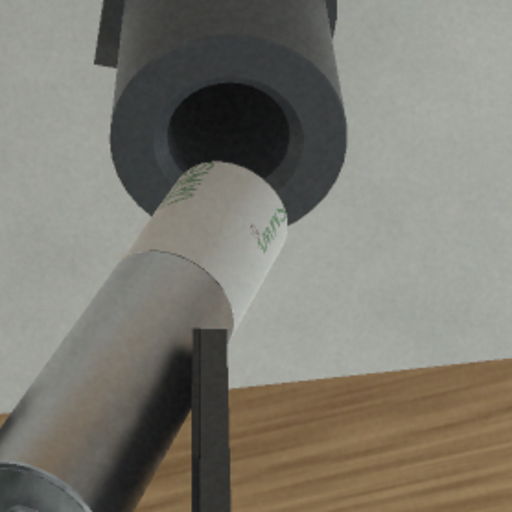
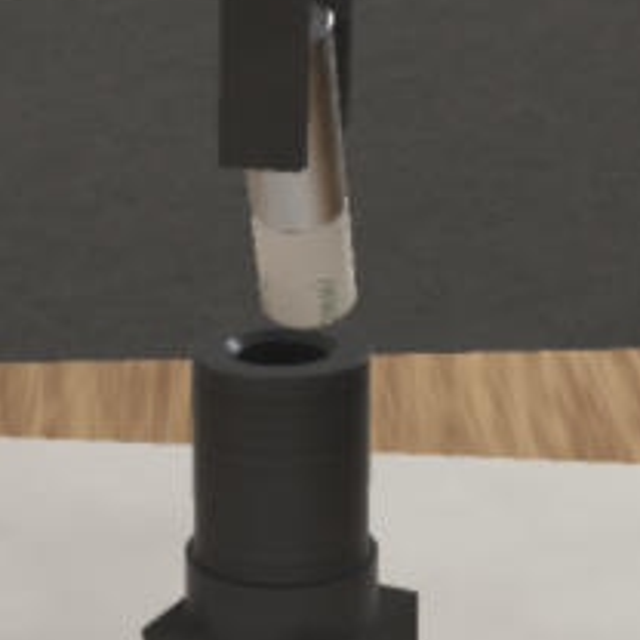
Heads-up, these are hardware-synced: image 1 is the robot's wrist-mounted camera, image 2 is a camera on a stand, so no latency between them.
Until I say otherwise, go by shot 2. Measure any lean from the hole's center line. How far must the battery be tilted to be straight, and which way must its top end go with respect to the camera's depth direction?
20 degrees, top end away from the camera

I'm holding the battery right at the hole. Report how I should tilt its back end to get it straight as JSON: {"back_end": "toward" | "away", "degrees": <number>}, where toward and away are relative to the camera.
{"back_end": "away", "degrees": 20}

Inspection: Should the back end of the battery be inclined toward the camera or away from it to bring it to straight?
The back end should be inclined 20° away from the camera.

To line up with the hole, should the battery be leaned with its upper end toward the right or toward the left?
Its upper end should be leaned toward the right.

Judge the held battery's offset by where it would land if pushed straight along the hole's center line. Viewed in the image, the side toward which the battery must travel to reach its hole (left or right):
Left

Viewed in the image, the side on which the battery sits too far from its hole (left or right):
Right

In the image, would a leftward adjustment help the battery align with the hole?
Yes

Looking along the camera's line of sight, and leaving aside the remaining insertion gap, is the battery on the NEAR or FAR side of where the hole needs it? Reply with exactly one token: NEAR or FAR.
NEAR
